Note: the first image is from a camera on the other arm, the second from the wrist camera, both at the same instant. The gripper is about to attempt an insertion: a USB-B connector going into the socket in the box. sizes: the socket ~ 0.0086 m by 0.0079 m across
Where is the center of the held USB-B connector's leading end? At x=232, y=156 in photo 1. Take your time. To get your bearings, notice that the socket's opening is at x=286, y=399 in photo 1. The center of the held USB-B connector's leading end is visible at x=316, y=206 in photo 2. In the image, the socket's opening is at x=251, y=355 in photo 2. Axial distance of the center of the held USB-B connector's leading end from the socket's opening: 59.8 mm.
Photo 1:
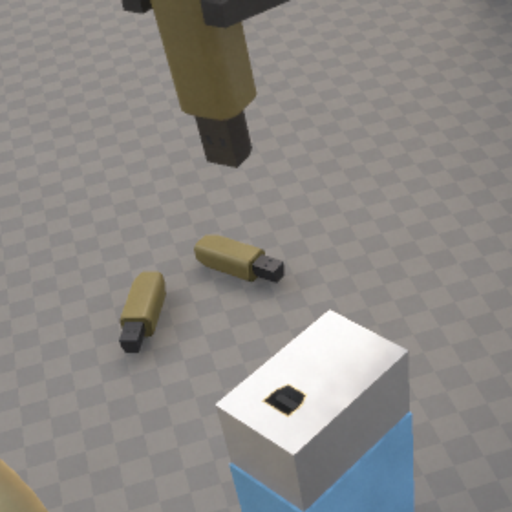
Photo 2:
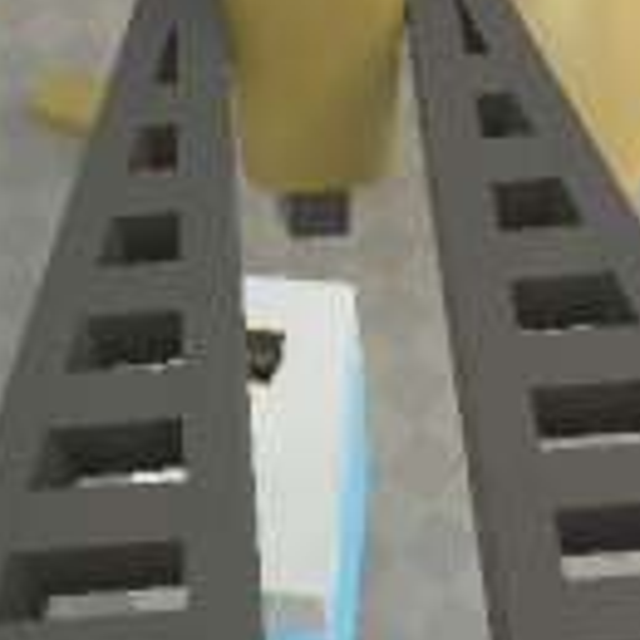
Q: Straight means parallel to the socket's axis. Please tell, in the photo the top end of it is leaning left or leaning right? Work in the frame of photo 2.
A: right
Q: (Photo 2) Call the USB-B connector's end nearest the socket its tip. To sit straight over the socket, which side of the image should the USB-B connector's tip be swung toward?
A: Right
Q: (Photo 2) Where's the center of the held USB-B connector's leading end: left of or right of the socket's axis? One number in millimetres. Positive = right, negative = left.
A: 10.4
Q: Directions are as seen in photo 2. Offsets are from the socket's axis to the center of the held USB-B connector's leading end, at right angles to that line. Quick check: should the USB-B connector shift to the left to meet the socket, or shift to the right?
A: It should shift to the left.
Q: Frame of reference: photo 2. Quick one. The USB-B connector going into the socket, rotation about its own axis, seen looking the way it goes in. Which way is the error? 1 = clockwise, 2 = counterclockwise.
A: 2
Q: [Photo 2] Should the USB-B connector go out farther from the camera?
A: Yes
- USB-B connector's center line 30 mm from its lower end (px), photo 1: x=197, y=12
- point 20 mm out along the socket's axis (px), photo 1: x=276, y=340
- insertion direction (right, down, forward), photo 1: [0.12, 0.65, 0.75]
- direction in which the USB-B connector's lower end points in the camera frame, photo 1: [0.16, 0.64, 0.75]
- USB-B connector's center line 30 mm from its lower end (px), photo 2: x=312, y=17
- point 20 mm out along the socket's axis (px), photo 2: x=237, y=295
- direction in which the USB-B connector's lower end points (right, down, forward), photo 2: [0.05, 0.58, 0.82]
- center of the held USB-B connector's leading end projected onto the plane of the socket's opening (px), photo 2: x=337, y=417
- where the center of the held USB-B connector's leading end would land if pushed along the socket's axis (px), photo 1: x=270, y=360
